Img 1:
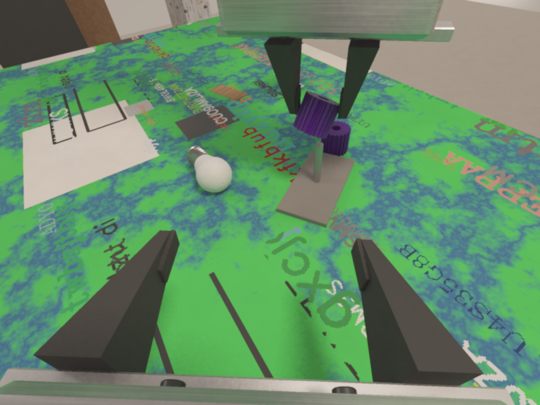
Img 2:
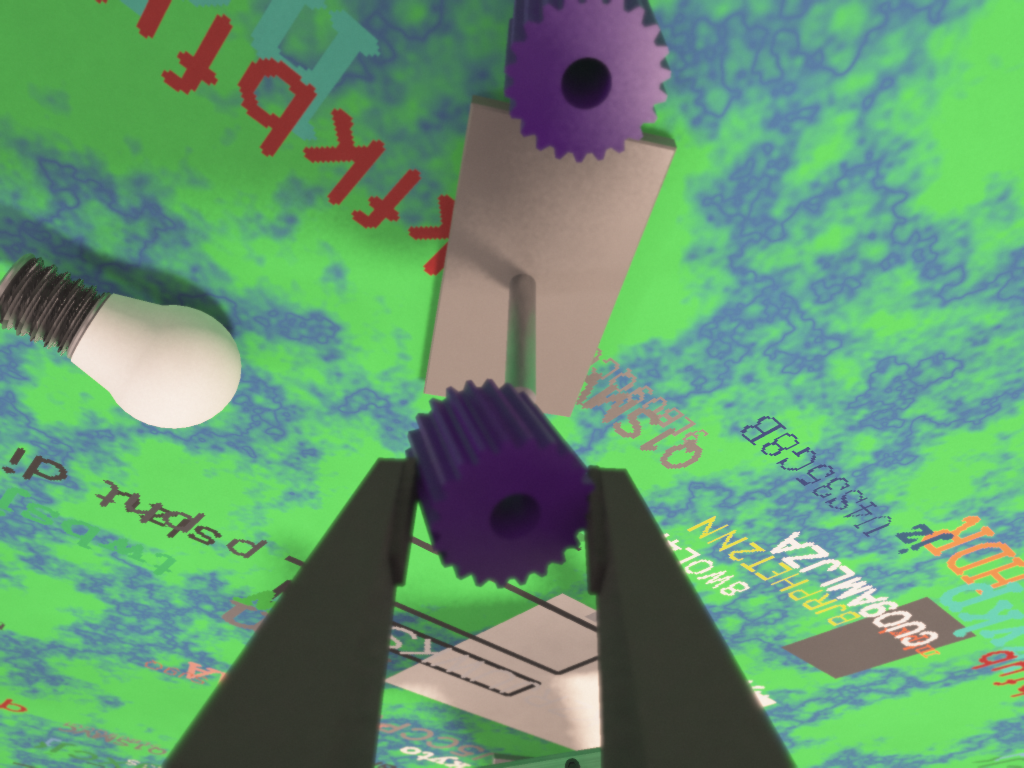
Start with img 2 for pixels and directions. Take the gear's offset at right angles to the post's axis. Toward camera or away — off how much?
0.9 mm away from the camera.
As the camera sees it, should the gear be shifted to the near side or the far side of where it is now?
the near side
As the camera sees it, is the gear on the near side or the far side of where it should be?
the far side
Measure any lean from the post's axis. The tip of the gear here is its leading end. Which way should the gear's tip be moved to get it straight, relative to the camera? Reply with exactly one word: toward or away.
toward
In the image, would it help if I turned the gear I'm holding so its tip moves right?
Yes
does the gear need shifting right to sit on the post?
yes
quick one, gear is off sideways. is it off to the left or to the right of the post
to the left
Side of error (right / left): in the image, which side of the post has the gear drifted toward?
Left
